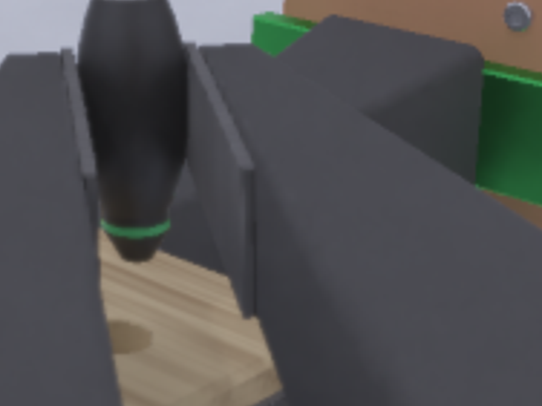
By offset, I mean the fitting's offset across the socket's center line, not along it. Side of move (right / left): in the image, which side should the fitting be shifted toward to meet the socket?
Left
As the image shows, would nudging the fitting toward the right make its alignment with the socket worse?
Yes
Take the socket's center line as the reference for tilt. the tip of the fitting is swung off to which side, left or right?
right
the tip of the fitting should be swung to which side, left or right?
left
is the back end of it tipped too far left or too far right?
left
